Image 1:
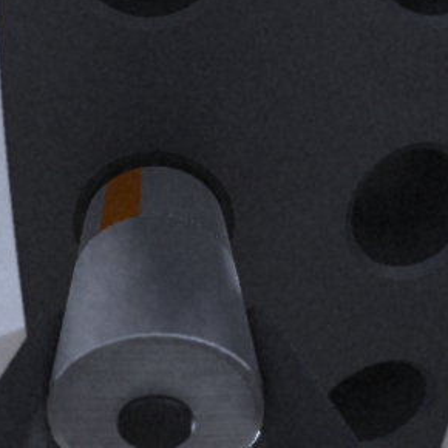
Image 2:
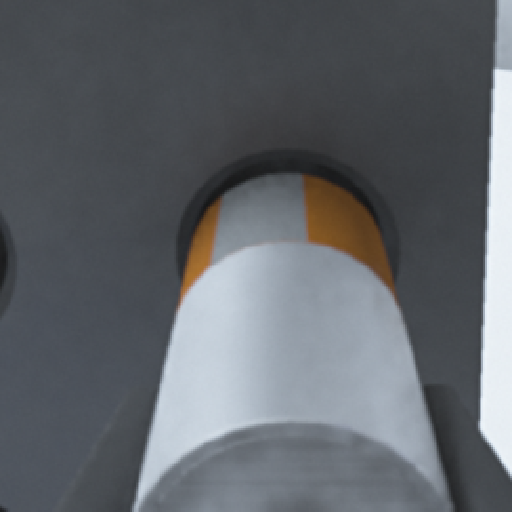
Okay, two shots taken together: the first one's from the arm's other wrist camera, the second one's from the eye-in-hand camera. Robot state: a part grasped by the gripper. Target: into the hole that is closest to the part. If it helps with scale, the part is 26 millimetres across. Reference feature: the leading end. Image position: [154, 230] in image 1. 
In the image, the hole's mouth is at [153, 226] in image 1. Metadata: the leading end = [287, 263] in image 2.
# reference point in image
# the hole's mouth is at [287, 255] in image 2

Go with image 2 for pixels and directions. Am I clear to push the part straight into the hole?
Yes. It's lined up and straight, so guide it straight in.
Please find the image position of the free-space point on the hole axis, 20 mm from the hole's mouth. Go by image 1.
[154, 282]
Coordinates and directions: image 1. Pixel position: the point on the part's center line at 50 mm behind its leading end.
[155, 420]
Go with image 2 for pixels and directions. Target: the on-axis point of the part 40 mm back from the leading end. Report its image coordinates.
[291, 474]
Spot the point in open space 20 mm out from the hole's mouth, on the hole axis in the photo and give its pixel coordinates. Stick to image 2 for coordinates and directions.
[289, 336]
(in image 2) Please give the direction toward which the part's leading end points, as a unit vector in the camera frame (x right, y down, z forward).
[0.03, -0.23, 0.97]
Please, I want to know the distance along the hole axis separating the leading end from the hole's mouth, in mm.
1.9 mm
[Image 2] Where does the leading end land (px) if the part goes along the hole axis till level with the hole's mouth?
[287, 256]
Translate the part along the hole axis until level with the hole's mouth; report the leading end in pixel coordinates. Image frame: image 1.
[154, 225]
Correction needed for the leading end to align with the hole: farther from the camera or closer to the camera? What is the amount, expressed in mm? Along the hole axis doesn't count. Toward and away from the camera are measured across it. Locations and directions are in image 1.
Farther, 0.3 mm
